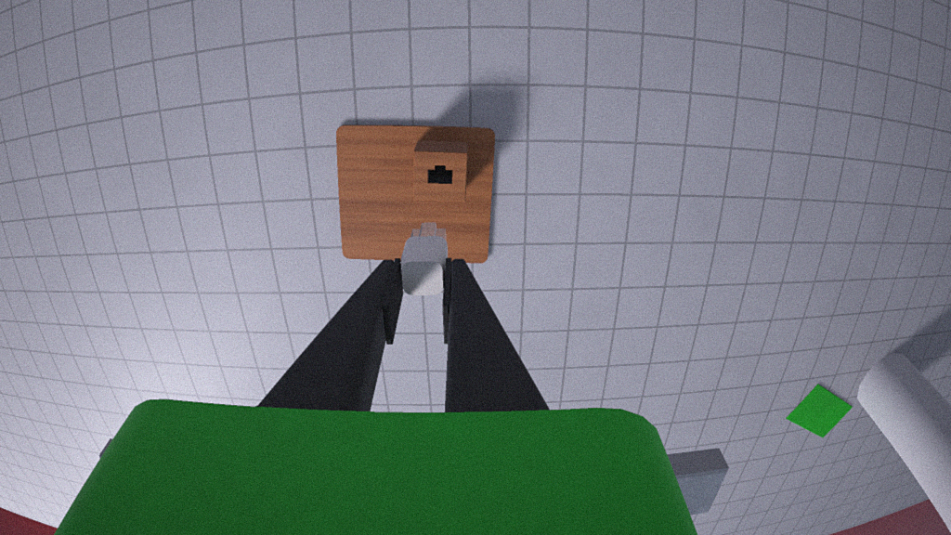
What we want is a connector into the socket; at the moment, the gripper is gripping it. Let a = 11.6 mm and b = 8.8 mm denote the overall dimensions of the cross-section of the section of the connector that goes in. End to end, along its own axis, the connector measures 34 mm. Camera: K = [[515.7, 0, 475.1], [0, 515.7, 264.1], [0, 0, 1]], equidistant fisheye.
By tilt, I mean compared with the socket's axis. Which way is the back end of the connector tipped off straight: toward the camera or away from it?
The back end is tipped toward the camera.
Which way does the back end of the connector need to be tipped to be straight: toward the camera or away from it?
The back end needs to be tipped away from the camera.
